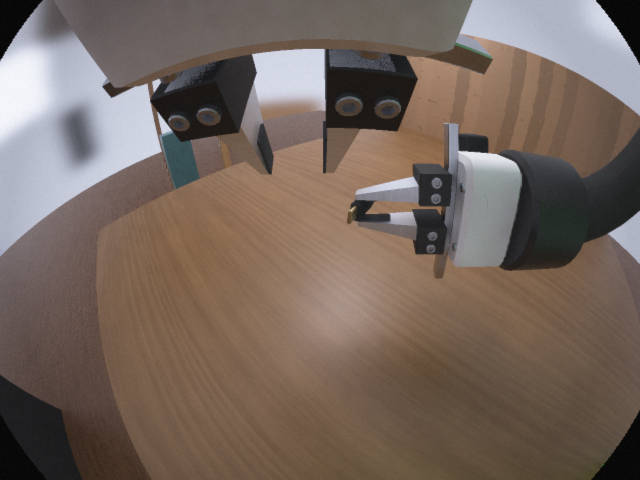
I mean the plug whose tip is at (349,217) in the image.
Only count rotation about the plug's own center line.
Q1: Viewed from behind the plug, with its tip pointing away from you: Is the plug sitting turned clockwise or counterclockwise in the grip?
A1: Counterclockwise
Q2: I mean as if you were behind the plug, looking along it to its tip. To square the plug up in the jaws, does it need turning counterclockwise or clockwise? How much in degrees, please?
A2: Clockwise, 13°
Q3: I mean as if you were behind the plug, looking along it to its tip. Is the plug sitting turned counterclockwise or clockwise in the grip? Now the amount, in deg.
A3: Counterclockwise, 13°
